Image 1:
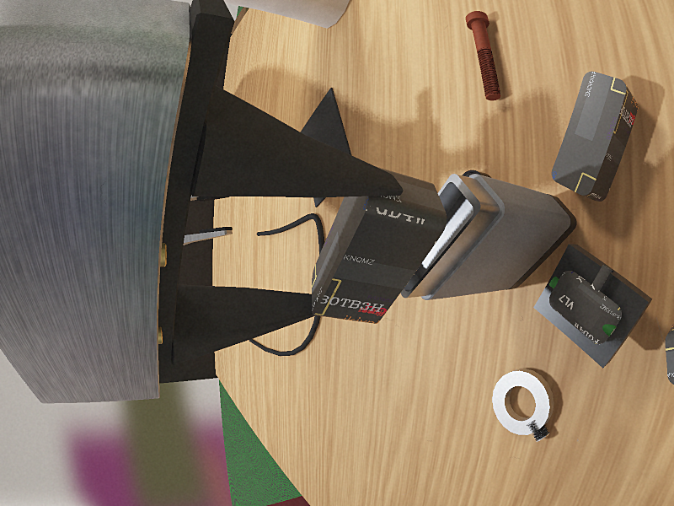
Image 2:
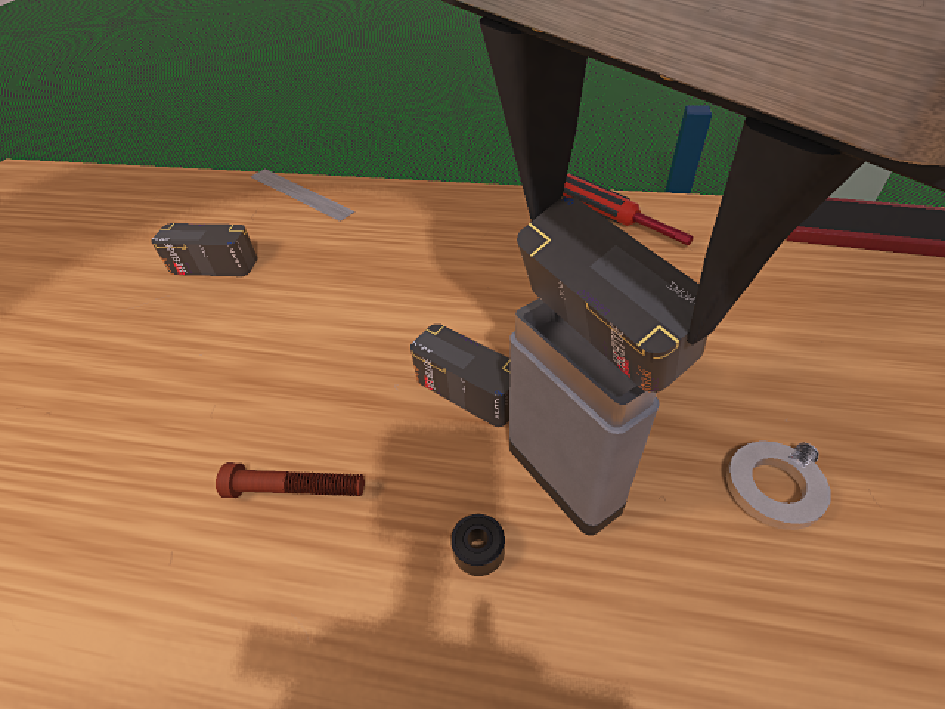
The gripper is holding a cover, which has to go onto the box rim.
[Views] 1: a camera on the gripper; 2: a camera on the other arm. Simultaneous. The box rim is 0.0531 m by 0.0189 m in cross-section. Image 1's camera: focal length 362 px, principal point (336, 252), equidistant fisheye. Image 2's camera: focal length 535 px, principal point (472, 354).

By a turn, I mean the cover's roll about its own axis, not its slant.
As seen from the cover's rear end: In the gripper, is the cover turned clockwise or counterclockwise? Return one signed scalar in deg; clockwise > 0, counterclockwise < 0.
1
